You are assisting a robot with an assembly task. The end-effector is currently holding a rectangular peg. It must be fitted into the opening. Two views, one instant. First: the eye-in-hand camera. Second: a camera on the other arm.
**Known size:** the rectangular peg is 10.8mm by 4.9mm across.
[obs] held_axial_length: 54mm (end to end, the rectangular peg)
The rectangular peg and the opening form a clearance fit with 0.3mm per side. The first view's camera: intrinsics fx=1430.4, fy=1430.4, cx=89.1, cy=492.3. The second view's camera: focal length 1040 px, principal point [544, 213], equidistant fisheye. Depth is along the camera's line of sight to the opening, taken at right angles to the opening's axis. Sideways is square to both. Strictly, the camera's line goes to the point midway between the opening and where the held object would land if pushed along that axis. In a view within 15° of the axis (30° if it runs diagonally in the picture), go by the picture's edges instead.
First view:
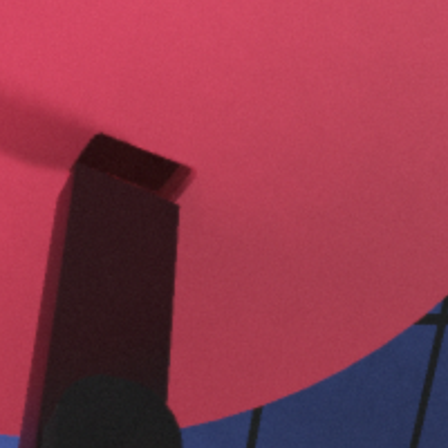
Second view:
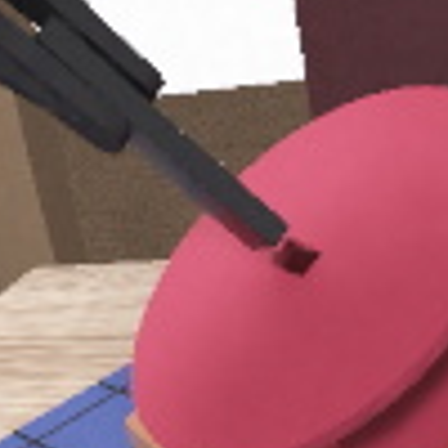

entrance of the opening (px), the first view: [132, 174]
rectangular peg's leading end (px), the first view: [118, 200]
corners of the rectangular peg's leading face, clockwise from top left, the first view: [77, 159], [181, 203], [158, 240], [56, 198]
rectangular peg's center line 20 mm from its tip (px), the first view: [102, 345]
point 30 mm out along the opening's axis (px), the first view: [196, 413]
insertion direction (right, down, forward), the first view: [-0.17, -0.81, 0.57]
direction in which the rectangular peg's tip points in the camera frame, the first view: [0.08, -0.75, 0.66]
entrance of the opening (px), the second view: [294, 257]
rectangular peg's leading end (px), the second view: [271, 239]
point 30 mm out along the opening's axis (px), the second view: [186, 142]
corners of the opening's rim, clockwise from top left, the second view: [288, 238], [321, 251], [301, 276], [269, 262]
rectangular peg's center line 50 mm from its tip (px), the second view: [55, 49]
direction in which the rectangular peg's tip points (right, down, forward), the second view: [0.65, 0.63, 0.43]
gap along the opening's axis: 4.6 mm
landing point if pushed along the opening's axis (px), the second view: [287, 255]
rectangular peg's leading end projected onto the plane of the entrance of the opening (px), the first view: [110, 168]
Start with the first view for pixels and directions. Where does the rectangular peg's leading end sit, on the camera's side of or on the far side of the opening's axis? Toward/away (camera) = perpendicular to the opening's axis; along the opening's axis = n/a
camera's side
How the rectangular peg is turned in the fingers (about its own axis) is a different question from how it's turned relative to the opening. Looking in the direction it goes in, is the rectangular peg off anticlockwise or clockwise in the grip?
clockwise
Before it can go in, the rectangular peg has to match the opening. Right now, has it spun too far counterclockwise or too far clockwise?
counterclockwise
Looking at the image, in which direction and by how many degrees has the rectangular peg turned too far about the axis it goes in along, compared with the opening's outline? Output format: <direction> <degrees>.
counterclockwise 8
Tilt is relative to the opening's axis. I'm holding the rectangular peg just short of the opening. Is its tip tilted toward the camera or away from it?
Away from the camera.
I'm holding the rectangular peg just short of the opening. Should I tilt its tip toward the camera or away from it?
Toward the camera.
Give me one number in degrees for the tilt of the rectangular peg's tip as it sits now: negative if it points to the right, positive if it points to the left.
-12°
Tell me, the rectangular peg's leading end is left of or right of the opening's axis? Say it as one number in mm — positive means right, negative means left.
-1.9
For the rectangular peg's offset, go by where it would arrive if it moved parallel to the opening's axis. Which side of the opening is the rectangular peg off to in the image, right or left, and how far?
Left, 1.9 mm
